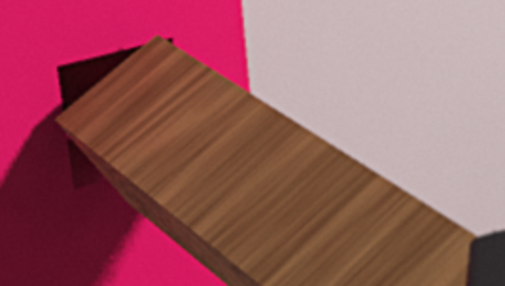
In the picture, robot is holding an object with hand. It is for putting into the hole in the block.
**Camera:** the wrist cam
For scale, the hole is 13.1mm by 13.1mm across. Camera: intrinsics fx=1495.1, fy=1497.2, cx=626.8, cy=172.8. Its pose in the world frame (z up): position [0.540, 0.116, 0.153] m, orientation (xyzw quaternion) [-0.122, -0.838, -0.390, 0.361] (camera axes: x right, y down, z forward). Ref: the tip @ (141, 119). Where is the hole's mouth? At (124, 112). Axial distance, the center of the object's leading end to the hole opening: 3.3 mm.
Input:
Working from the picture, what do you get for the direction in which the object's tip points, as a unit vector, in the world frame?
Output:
[-0.05, 0.33, -0.94]
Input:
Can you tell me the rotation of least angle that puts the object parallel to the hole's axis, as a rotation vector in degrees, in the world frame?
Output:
[1, -8, -3]
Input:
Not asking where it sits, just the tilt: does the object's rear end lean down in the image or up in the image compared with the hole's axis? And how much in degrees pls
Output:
7° down
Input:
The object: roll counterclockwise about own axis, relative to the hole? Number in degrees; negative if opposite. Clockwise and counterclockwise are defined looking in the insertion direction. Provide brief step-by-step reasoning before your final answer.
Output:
Across its tip, its midline runs from (95, 157) to (185, 81)
Matched to the hole, that would run from (84, 132) to (194, 107)
So it's rolled about 31° counterclockwise
Answer: +31
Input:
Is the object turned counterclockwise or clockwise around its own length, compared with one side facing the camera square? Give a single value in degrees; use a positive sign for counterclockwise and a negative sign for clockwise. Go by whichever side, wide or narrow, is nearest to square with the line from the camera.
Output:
-13
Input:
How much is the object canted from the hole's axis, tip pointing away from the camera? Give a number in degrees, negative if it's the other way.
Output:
+5
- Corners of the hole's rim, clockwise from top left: (56, 66), (172, 37), (185, 154), (74, 189)
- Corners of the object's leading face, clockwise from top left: (60, 117), (153, 40), (215, 120), (129, 195)
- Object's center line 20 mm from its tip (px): (233, 187)
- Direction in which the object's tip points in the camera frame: [-0.65, -0.34, 0.68]
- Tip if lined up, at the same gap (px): (141, 119)
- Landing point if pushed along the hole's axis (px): (123, 111)
